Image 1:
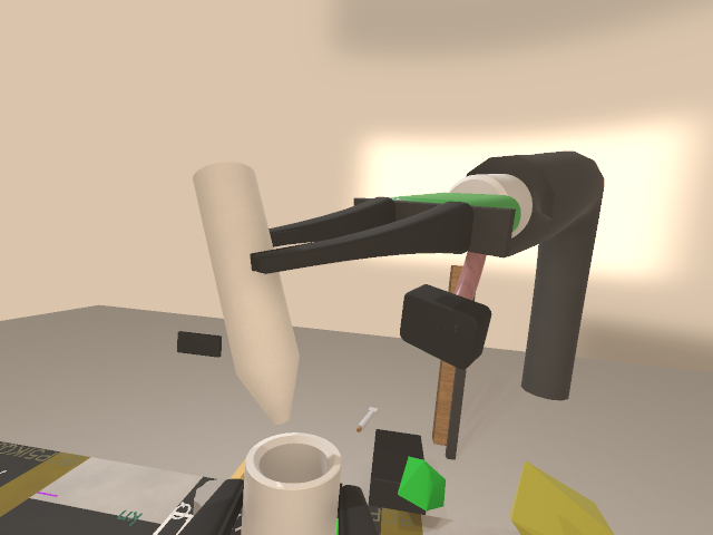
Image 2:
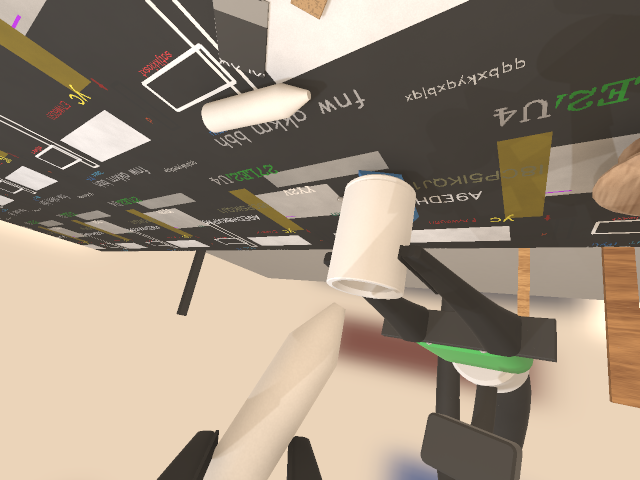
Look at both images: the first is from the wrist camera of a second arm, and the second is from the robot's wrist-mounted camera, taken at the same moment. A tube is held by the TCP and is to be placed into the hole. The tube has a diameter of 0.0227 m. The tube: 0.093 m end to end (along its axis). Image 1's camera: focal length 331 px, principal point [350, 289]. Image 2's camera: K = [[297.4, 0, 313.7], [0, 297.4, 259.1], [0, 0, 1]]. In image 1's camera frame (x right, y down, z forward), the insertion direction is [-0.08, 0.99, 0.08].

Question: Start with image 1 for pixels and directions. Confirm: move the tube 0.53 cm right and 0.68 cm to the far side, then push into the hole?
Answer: No. That move goes the wrong way. Tilt the tube's back end 18° right and 13° to the near side, pivoting on its tip. Shift the tube 0.53 cm right and 0.68 cm to the near side. Then push it straight in.
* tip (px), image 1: [281, 421]
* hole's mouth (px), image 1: [294, 456]
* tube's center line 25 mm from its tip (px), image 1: [265, 352]
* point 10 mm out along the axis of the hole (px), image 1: [297, 428]
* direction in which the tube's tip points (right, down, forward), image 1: [0.25, 0.96, -0.09]
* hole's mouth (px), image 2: [363, 289]
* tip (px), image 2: [339, 306]
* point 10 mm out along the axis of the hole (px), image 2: [359, 313]
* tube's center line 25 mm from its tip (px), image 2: [306, 358]
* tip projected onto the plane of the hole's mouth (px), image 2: [343, 285]
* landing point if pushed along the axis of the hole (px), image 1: [280, 445]
